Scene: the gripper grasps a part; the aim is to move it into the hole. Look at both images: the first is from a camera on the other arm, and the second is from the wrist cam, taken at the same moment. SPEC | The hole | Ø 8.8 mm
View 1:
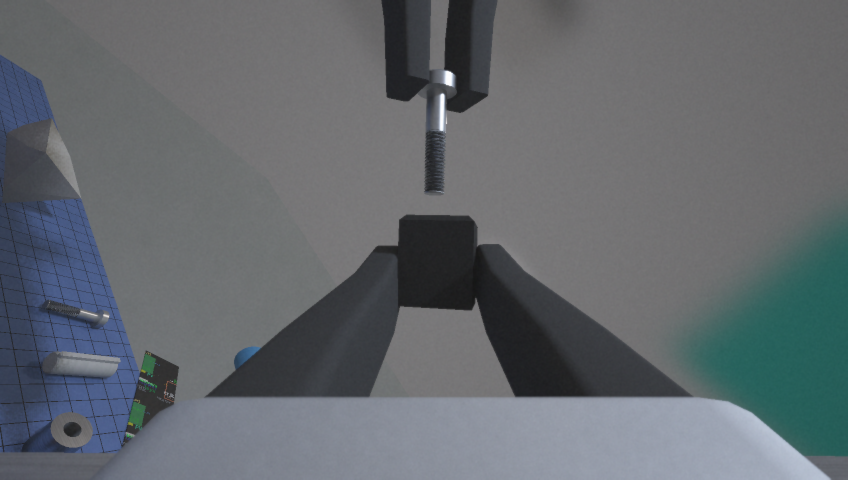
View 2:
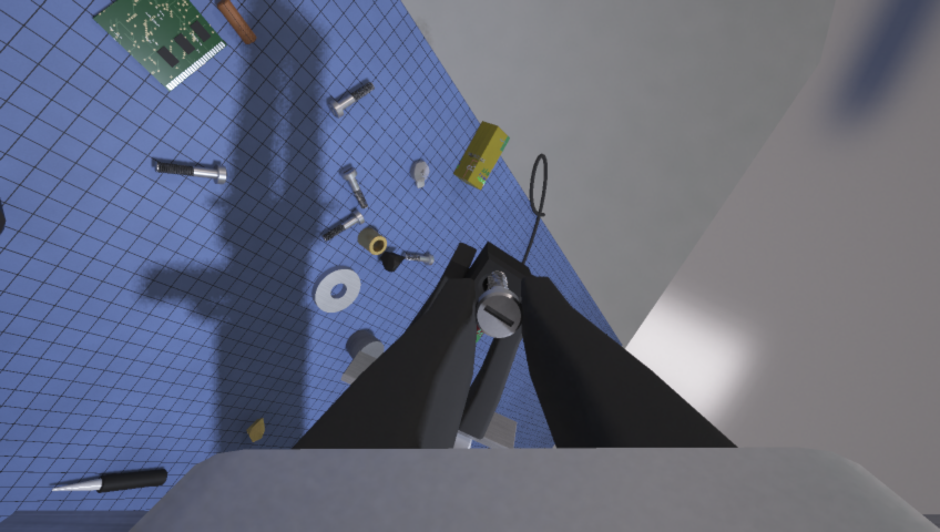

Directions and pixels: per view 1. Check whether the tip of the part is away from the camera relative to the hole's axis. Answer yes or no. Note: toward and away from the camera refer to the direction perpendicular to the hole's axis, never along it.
Yes
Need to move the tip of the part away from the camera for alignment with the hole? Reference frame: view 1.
No
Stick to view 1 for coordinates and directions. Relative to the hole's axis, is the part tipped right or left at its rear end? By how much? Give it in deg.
0°
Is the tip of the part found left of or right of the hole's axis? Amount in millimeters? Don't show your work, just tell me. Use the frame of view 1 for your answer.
Left, 0.6 mm
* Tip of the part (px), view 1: [434, 194]
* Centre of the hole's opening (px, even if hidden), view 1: [434, 218]
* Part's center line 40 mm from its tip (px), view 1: [436, 89]
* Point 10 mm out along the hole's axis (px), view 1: [435, 190]
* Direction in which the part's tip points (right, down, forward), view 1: [-0.03, 1.00, -0.05]
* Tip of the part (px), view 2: [497, 279]
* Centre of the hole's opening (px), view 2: [492, 286]
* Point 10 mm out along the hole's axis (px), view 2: [492, 293]
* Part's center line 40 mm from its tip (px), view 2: [498, 311]
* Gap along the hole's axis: 9.8 mm
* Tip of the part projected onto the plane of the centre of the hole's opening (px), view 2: [496, 274]
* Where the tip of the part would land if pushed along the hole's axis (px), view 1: [433, 219]
